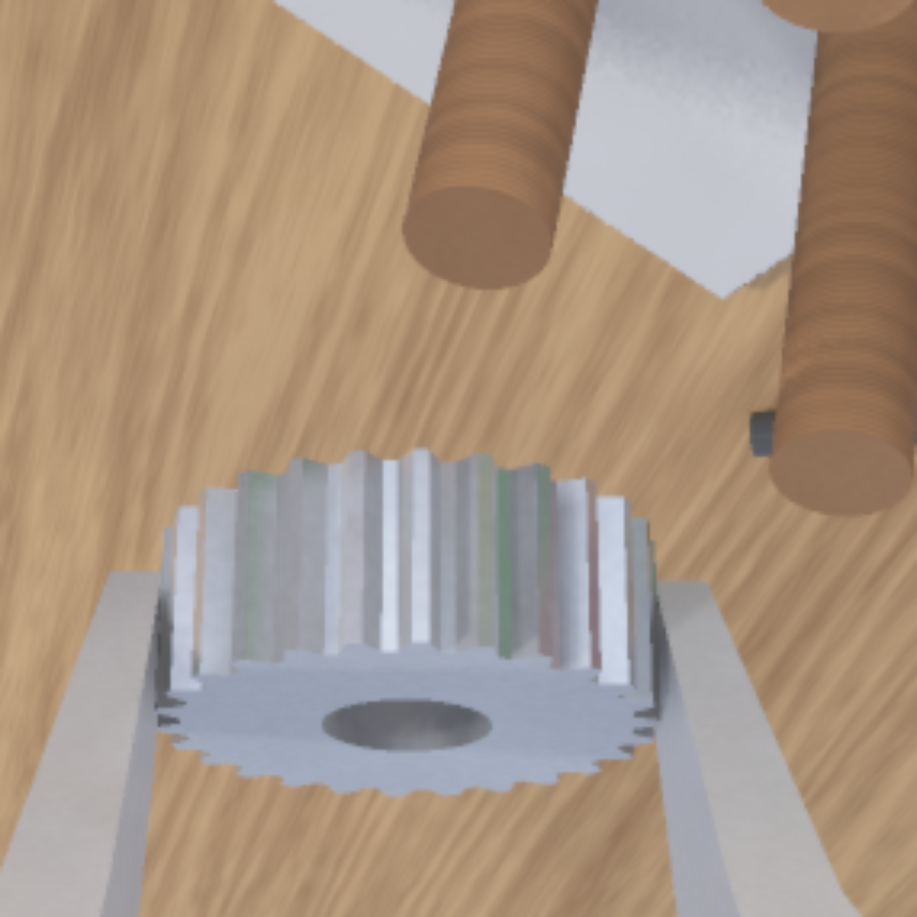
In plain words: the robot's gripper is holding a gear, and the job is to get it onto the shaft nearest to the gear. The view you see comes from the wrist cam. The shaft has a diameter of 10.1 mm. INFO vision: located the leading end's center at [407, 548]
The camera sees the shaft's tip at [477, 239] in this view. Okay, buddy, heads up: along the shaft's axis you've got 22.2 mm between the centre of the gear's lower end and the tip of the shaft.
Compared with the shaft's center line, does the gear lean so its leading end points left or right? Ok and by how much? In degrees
Left, 11 degrees
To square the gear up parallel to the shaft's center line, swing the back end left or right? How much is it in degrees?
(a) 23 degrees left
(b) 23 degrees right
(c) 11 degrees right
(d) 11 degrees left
d
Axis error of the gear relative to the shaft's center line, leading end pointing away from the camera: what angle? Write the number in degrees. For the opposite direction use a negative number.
-13
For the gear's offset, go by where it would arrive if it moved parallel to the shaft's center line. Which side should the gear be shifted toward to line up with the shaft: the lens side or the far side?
the lens side
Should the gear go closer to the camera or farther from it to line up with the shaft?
Closer
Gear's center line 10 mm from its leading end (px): [407, 699]
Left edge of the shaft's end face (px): [402, 223]
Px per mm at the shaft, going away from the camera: 10.1
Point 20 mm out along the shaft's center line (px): [427, 477]
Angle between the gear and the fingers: 36 degrees
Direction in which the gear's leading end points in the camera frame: [0.02, -0.92, 0.38]
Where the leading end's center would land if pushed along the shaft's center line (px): [463, 285]
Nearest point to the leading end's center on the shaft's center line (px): [421, 505]
